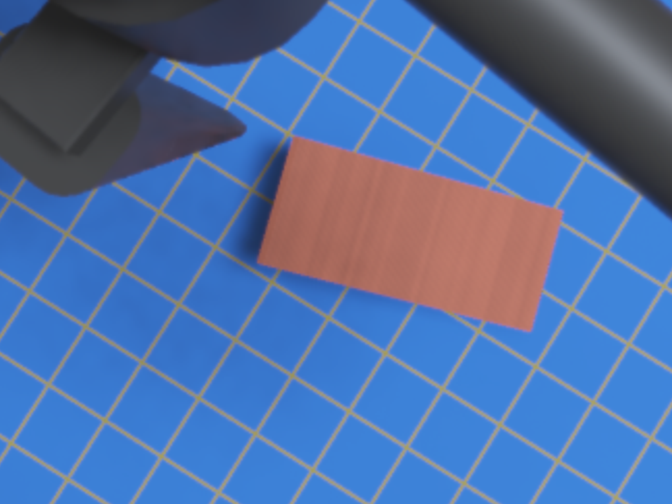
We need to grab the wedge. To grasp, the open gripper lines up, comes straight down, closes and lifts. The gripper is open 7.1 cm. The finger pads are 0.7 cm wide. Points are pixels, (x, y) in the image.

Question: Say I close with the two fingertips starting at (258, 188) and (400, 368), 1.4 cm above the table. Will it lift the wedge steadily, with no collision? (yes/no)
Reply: no
